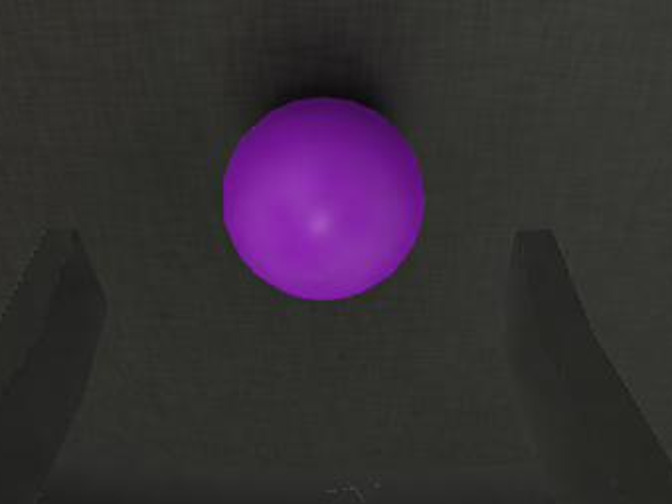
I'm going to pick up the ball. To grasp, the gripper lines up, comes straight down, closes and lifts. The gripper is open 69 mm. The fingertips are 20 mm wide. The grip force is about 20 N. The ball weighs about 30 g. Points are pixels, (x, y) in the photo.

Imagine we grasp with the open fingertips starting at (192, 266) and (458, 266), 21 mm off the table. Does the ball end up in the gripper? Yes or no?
No
